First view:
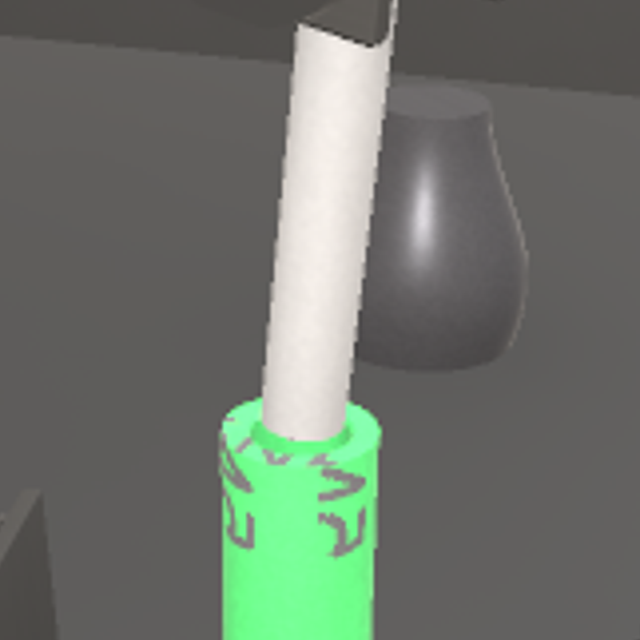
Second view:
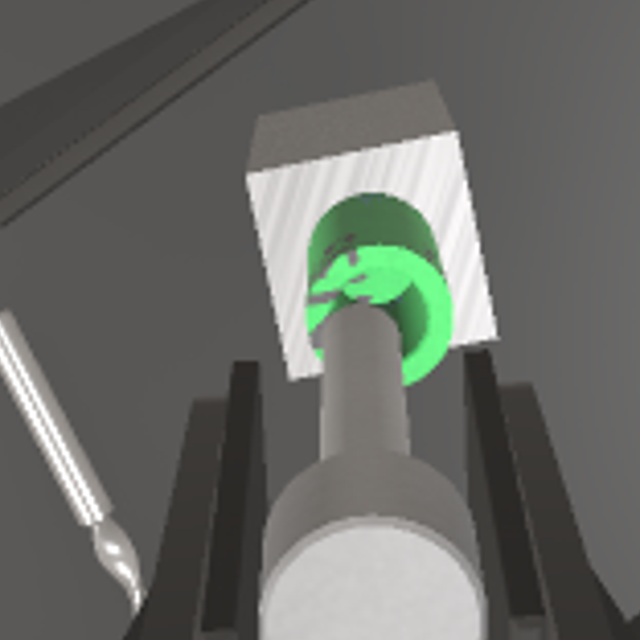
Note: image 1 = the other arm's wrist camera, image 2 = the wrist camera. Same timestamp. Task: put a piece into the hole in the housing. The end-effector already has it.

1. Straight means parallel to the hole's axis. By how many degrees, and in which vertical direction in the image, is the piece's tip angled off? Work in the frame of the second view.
6° up

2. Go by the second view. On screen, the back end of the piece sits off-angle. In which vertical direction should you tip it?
Up

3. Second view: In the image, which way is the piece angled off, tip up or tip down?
Tip up

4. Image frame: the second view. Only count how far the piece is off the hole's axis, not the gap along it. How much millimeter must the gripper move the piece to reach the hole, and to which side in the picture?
1.7 mm to the right

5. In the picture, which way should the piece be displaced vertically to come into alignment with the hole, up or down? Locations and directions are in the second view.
Up

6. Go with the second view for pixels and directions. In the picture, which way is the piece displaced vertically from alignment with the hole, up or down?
Down

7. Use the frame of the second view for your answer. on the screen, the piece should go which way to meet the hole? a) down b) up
b
